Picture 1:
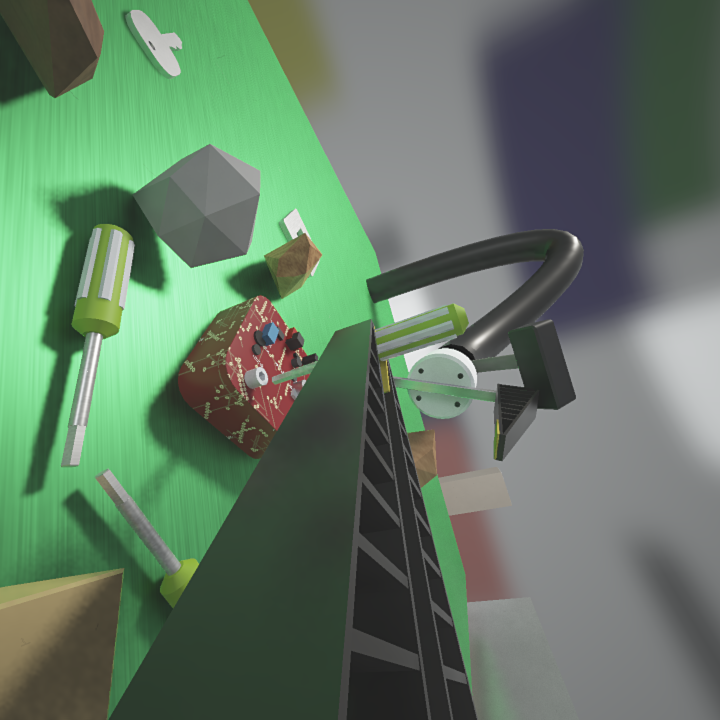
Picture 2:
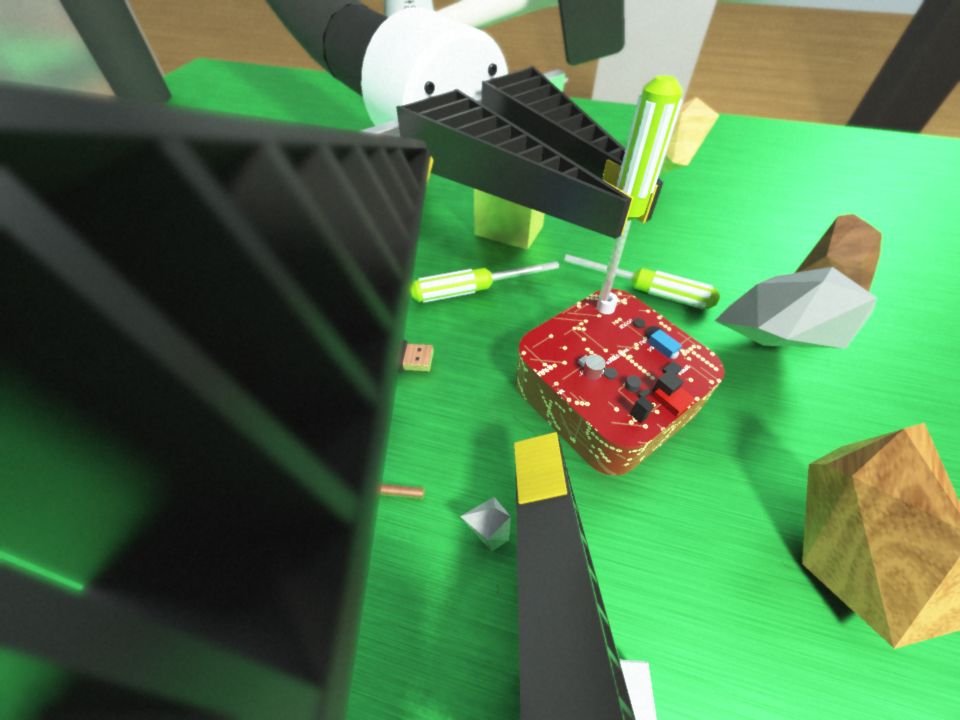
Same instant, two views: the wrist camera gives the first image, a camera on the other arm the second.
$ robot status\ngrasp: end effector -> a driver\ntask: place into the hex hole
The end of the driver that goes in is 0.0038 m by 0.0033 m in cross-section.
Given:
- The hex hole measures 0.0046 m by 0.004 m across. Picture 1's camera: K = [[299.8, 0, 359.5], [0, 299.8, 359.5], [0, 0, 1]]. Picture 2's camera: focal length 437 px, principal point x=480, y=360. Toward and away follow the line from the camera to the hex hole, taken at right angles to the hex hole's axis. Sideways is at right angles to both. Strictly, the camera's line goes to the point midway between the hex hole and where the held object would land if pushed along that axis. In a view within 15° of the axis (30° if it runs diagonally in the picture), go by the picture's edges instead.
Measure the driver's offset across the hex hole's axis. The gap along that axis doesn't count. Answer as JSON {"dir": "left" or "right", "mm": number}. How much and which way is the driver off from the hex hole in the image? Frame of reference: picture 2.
{"dir": "left", "mm": 1.9}
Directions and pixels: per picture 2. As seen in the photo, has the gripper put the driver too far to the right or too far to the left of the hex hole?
It has put it too far to the left.
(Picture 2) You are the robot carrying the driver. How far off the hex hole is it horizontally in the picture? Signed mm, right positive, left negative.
-1.9 mm
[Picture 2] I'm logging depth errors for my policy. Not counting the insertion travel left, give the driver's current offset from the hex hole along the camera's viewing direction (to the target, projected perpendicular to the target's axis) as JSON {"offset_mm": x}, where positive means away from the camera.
{"offset_mm": -4.1}
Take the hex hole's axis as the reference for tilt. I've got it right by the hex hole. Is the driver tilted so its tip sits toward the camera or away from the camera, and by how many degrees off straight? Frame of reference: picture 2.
Tip toward the camera, 4°
